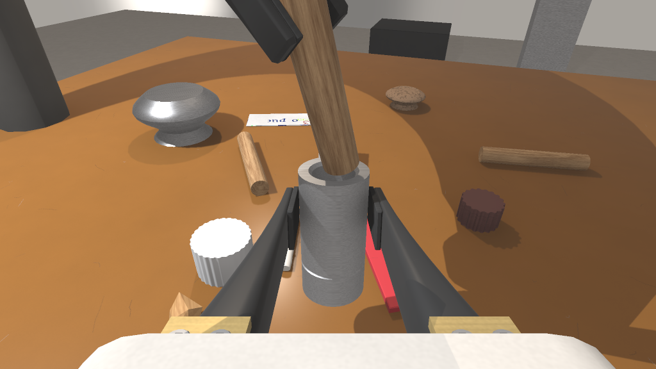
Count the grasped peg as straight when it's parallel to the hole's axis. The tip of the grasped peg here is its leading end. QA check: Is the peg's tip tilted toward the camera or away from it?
The tip is tilted 16.3° away from the camera.
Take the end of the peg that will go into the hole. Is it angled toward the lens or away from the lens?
Away from the lens
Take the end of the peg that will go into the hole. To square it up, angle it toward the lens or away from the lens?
Toward the lens
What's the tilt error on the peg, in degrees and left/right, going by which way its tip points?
11.8° right
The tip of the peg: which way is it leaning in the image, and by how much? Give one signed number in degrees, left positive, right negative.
-11.8°
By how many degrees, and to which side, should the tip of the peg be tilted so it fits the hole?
11.8° to the left
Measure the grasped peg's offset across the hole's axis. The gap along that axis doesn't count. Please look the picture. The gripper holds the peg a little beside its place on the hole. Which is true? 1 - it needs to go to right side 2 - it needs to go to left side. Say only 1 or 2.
2
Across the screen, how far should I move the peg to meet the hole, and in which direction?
3.1 mm to the left
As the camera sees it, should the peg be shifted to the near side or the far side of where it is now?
the far side
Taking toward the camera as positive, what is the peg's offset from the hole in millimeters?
2.9 mm
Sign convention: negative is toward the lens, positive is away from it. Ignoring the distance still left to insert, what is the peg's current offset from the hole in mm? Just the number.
-2.9
